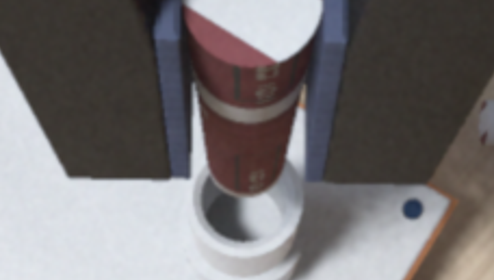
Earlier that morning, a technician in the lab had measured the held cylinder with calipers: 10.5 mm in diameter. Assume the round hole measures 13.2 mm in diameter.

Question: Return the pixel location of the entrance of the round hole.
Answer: (243, 197)
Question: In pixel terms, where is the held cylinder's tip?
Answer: (245, 158)
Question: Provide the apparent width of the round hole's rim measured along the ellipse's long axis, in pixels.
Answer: 87
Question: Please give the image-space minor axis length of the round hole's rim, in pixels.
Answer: 86
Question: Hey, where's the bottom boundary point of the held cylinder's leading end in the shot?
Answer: (245, 197)
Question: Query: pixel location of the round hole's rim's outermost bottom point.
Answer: (243, 241)
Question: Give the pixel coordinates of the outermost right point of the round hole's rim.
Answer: (287, 198)
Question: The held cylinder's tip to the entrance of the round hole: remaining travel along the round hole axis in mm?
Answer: Can't tell exactly from nearly end-on: about 8 to 27 mm. A look from the side would help.
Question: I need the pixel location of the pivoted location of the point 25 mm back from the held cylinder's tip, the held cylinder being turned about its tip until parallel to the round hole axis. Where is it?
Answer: (247, 108)
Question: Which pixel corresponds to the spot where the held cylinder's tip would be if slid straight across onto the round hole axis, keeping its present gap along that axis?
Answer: (244, 167)
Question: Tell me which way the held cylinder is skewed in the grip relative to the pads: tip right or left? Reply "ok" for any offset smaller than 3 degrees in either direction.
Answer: ok
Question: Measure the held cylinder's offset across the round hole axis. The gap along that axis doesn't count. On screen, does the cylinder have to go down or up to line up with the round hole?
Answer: Down
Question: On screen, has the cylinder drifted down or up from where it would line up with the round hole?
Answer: Up
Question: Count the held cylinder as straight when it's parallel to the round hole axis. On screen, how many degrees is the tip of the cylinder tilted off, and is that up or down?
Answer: 3°, up
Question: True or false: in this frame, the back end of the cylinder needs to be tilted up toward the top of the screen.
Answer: True
